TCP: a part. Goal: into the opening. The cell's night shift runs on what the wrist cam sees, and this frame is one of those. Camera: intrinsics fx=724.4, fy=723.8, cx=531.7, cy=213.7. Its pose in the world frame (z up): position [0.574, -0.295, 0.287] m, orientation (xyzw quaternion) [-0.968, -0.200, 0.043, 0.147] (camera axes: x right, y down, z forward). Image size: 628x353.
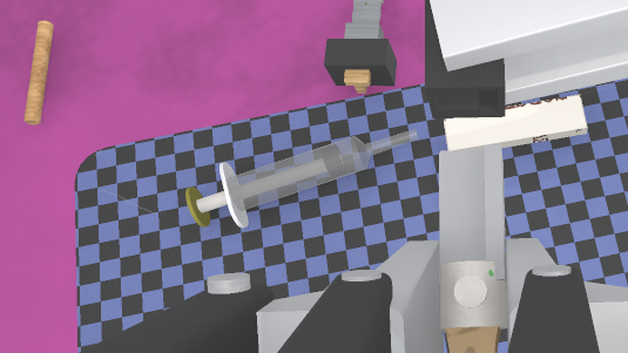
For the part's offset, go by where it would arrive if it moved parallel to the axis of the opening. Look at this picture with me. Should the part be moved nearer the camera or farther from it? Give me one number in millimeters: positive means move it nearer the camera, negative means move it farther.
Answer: -4.5 mm
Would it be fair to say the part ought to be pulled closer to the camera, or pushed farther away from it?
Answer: pushed
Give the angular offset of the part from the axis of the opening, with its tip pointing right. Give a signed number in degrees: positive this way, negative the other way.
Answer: 0
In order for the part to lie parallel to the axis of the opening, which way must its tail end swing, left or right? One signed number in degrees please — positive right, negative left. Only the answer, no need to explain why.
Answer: 0
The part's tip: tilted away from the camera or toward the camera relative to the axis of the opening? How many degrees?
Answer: 3° toward
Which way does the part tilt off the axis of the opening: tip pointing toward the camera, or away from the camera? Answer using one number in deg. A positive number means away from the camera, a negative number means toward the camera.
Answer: -3
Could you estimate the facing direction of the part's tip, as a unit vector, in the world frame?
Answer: [-0.42, 0.90, 0.11]
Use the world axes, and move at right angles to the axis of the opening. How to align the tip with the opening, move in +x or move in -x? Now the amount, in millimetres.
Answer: 1.1 mm -x
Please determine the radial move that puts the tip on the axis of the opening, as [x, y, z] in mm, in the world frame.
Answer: [-1.1, -0.2, -4.4]
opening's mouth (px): [467, 103]
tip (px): [471, 153]
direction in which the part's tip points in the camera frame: [-0.03, -0.98, 0.20]
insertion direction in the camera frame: [-0.04, -0.97, 0.25]
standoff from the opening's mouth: 12.1 mm
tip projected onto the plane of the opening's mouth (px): [470, 93]
